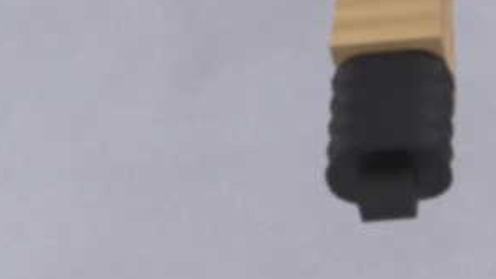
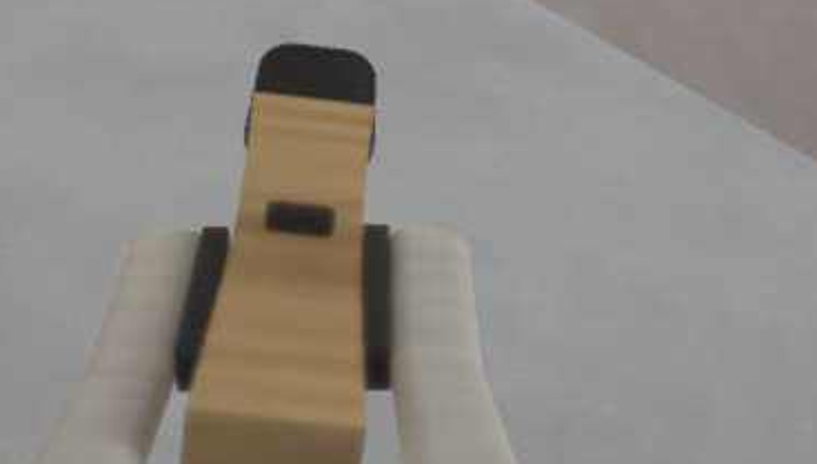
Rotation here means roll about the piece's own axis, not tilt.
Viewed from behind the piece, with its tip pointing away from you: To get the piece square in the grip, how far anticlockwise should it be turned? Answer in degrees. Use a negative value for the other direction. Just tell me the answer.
8
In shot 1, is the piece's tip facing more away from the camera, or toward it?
toward
